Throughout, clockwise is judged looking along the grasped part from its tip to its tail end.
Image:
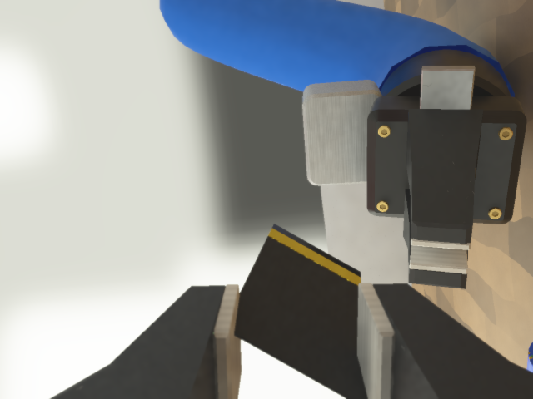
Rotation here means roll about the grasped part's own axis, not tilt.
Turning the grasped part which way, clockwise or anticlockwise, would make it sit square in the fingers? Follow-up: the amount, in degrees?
Clockwise, 29°
